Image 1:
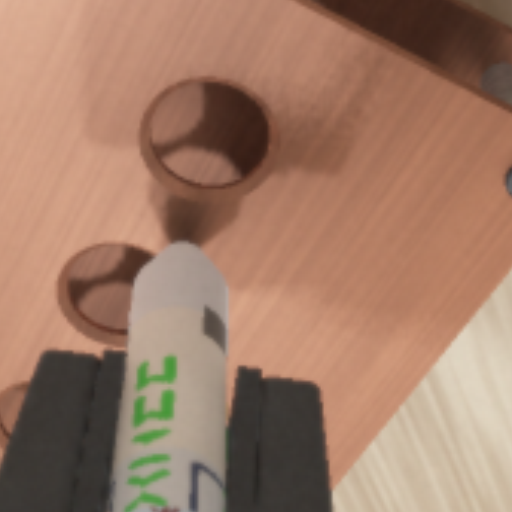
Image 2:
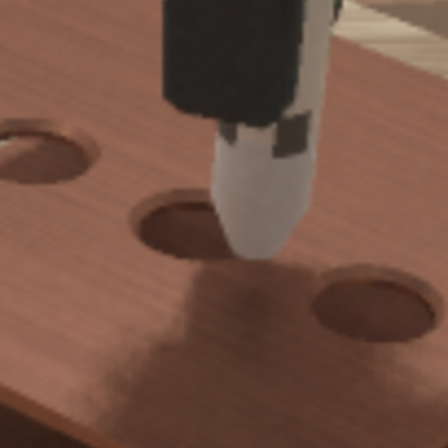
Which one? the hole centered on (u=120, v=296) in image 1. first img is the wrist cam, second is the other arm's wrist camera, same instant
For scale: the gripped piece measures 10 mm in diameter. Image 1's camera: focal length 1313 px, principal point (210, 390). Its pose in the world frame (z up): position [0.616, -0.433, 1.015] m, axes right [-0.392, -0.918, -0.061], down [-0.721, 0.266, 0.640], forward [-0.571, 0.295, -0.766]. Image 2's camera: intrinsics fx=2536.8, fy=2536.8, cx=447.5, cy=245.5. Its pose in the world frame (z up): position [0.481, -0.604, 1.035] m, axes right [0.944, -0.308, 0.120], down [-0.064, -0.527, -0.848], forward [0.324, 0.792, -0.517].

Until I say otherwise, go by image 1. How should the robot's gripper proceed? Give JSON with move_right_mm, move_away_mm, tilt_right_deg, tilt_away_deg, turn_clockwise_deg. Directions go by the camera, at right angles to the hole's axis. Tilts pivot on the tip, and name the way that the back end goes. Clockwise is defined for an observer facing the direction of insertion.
{"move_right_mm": -6.1, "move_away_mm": 8.1, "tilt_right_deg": -2, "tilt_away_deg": 1, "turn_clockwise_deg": 0}
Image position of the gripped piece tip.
(182, 262)
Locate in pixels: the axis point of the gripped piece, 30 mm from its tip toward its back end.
(171, 446)
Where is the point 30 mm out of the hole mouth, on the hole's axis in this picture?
(84, 480)
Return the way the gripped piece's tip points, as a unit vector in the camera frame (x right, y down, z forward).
[0.02, -0.63, 0.78]
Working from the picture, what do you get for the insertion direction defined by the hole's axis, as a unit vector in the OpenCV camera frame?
[0.06, -0.64, 0.77]
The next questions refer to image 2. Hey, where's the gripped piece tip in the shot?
(255, 245)
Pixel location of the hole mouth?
(197, 224)
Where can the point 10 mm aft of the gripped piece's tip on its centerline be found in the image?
(264, 163)
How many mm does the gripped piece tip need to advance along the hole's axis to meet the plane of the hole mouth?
3.0 mm
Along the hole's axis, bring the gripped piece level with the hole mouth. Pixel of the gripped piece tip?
(252, 270)
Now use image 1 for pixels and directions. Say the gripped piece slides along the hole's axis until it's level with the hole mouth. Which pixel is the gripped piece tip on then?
(184, 246)
